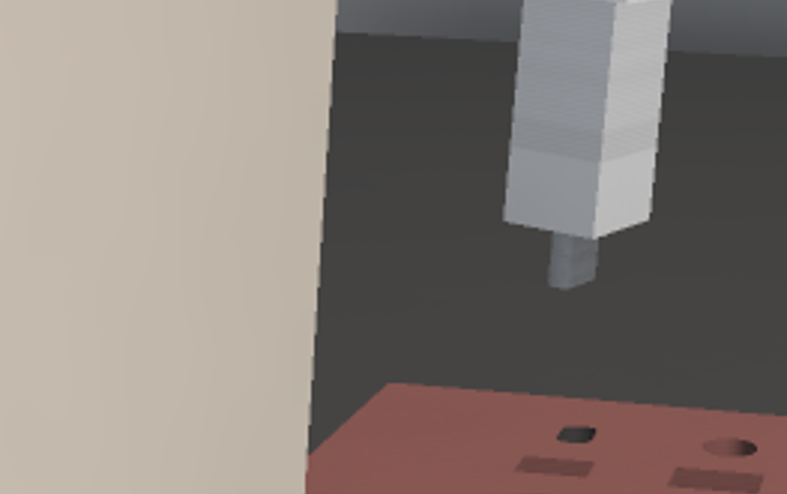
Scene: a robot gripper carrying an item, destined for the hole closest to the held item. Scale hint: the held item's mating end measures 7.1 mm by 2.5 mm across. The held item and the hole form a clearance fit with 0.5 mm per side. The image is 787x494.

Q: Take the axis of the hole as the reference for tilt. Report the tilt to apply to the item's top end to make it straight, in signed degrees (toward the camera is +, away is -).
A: -4°

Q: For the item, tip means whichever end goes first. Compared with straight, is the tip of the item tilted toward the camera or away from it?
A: The tip is tilted 4° away from the camera.

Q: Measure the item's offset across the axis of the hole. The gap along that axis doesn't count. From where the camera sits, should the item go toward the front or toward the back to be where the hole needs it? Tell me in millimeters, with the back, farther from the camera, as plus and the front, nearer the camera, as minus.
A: +2.2 mm

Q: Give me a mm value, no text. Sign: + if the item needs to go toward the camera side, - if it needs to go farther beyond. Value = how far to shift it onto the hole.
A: -2.2

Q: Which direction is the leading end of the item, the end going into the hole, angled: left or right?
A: left

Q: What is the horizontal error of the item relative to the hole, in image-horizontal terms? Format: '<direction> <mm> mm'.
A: left 1.5 mm

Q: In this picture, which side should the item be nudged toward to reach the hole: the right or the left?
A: It should be nudged toward the right.
